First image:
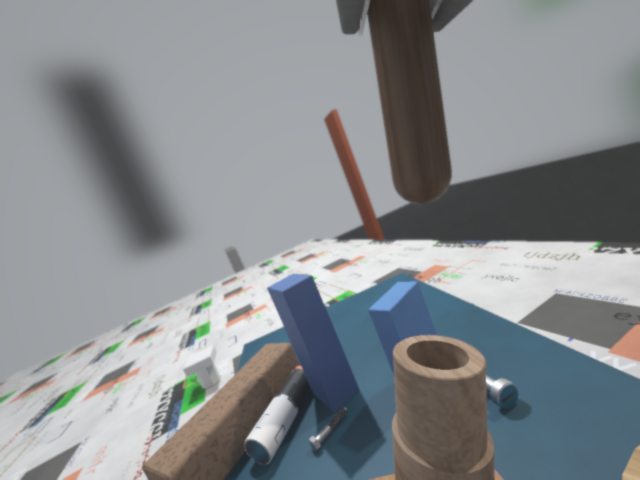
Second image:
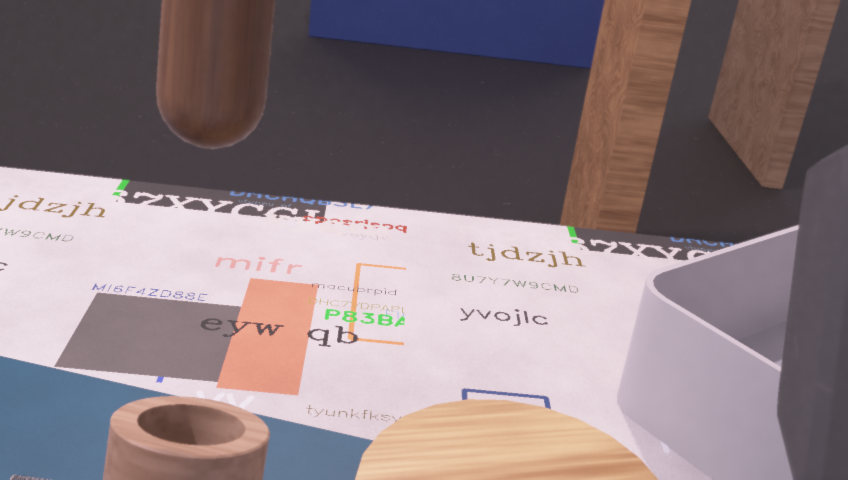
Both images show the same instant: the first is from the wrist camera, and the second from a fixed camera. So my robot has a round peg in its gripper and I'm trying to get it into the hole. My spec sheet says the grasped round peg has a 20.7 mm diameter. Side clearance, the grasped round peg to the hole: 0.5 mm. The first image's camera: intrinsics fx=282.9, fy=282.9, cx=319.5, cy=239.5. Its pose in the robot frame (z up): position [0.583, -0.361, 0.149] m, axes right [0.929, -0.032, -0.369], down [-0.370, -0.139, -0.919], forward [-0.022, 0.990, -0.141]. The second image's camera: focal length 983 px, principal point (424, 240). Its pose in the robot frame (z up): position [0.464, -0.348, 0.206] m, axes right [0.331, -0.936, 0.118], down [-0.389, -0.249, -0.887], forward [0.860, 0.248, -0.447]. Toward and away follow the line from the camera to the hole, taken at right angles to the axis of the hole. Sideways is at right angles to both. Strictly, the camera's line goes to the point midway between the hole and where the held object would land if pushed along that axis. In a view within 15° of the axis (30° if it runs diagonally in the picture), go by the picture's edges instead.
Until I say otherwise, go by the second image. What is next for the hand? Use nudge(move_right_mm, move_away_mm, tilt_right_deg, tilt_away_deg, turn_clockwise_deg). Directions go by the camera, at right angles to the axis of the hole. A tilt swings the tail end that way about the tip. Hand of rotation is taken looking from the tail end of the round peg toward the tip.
nudge(4.6, -2.4, 3, 4, 0)
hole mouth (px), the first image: (436, 353)
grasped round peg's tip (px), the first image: (425, 203)
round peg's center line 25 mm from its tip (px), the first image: (415, 135)
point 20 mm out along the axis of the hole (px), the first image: (434, 301)
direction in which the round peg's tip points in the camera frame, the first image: [0.17, 0.98, 0.09]
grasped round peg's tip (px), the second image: (207, 146)
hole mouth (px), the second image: (192, 423)
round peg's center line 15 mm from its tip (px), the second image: (213, 69)
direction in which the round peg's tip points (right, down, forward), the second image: [-0.13, 0.96, 0.25]
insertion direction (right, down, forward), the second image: [-0.17, 0.97, 0.16]
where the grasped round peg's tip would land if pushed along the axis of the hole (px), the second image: (169, 417)
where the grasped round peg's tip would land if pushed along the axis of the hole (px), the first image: (430, 347)
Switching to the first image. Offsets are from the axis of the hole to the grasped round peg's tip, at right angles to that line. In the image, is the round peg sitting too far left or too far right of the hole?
Left
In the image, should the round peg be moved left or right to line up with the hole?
Right
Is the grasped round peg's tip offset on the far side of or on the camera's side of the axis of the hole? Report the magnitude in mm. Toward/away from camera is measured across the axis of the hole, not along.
4.8 mm to the far side
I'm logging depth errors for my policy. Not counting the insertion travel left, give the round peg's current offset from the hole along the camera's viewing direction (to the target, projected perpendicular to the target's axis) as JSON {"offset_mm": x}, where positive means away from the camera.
{"offset_mm": 4.8}
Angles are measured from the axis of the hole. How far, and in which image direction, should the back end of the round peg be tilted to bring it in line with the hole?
5° to the right
